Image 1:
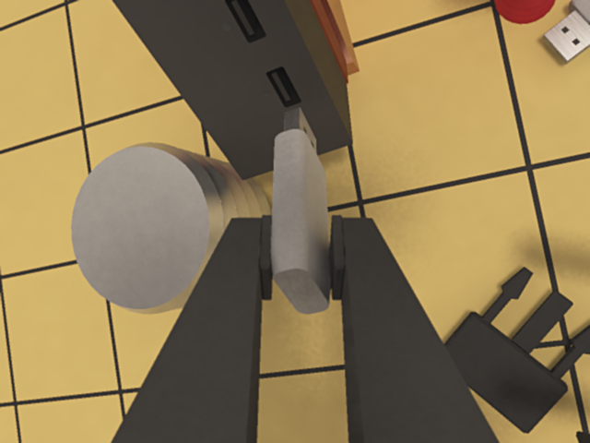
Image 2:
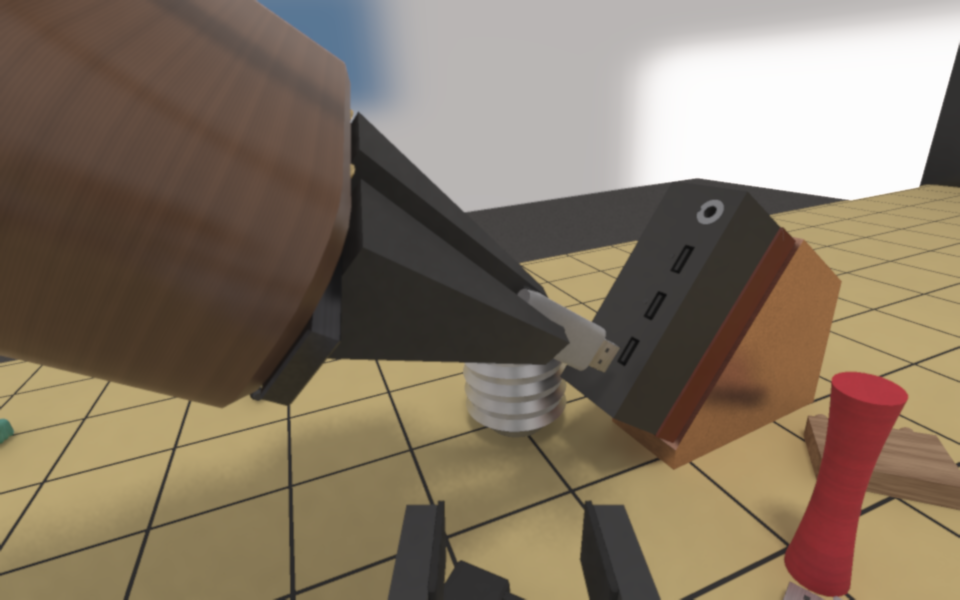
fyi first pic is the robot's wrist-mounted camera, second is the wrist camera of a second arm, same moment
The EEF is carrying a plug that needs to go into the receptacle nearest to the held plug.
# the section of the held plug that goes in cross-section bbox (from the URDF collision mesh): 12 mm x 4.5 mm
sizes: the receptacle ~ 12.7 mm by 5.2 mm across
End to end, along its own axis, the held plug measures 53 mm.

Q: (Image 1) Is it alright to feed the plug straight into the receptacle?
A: Not yet. Shift the plug 4.5 mm to the left and 4.6 mm nearer to the camera. Then guide it straight in.

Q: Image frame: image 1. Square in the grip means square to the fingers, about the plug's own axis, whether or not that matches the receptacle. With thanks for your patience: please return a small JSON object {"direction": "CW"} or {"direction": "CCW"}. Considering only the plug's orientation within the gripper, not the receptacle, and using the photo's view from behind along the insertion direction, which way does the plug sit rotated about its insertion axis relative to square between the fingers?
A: {"direction": "CCW"}

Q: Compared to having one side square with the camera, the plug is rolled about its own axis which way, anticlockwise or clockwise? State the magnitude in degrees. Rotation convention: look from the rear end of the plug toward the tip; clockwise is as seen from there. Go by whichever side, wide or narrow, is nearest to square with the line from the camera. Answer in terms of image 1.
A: 21° anticlockwise
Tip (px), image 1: (300, 126)
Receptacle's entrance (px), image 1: (284, 87)
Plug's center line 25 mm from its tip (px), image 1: (301, 193)
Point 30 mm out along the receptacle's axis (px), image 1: (282, 162)
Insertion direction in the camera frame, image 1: [0.00, -0.75, 0.66]
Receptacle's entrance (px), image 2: (628, 351)
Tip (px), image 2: (608, 357)
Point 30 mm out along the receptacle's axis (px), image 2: (582, 326)
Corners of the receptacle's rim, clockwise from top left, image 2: (631, 335), (640, 340), (624, 367), (616, 361)
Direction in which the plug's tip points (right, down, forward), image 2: [0.76, 0.37, 0.53]
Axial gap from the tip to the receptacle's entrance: 10.7 mm
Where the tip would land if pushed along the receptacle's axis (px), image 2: (624, 365)
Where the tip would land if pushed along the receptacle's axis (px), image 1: (300, 101)
